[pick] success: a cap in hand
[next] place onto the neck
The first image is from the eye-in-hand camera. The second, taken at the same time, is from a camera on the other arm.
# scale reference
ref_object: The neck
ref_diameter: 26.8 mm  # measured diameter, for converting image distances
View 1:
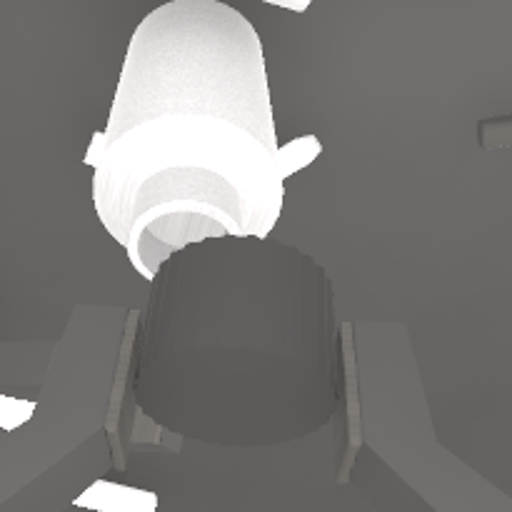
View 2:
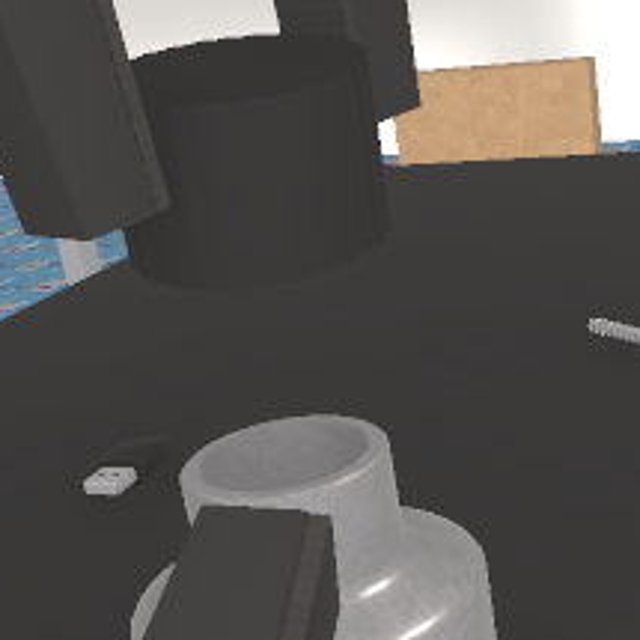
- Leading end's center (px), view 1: x=242, y=297
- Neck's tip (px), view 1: x=185, y=249
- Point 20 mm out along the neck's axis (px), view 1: x=182, y=314
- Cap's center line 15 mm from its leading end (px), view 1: x=237, y=365
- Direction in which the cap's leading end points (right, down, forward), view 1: [0.06, -0.75, 0.66]
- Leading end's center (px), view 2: x=262, y=237
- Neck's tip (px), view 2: x=284, y=454
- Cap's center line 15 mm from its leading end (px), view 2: x=241, y=126
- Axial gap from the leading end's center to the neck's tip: 25.0 mm
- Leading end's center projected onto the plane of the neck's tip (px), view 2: x=295, y=411
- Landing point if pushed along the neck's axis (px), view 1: x=238, y=215
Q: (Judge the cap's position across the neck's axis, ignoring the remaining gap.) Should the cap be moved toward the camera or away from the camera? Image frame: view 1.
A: away from the camera
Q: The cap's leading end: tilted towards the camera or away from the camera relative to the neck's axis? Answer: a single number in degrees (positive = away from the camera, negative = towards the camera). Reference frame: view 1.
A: -6
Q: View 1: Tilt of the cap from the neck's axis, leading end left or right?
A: Right
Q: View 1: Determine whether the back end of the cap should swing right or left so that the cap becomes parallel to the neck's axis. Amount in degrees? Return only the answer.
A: 5° right
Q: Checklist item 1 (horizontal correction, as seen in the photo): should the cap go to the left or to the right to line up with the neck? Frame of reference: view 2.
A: Left
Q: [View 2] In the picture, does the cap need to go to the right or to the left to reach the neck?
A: It needs to go to the left.
